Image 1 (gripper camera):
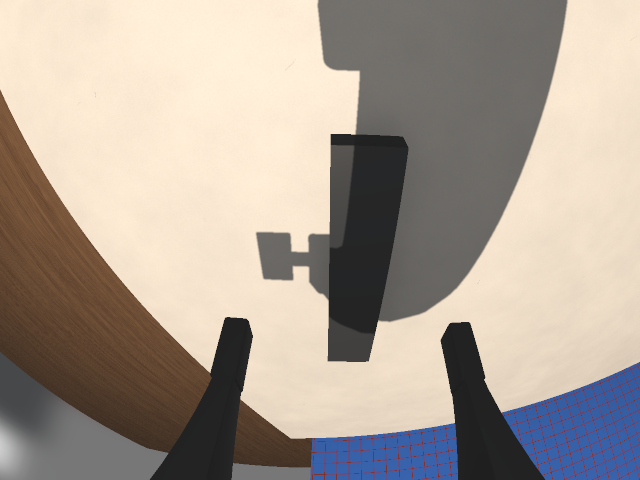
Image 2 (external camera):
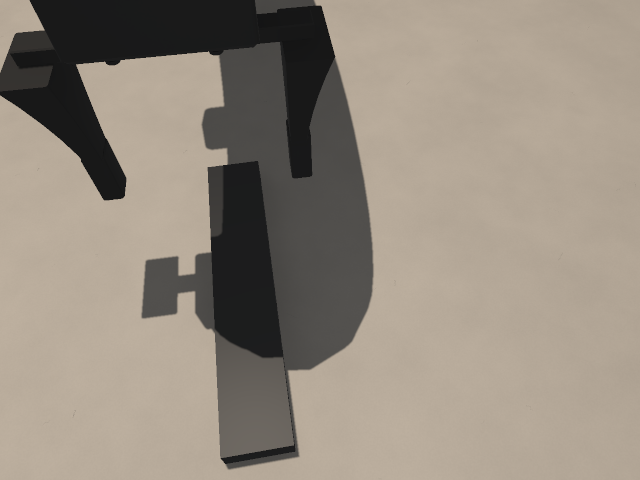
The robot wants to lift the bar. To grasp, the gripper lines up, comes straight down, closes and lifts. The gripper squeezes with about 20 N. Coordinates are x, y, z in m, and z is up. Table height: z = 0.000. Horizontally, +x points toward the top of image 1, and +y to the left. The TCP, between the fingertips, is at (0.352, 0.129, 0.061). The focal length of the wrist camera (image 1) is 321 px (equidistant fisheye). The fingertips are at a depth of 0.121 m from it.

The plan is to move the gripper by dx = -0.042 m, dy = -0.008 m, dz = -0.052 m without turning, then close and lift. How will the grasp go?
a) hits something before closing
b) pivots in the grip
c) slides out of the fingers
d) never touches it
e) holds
e

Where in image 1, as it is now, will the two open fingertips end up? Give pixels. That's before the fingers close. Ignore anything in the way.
(290, 296) and (419, 298)

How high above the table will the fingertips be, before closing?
0.008 m
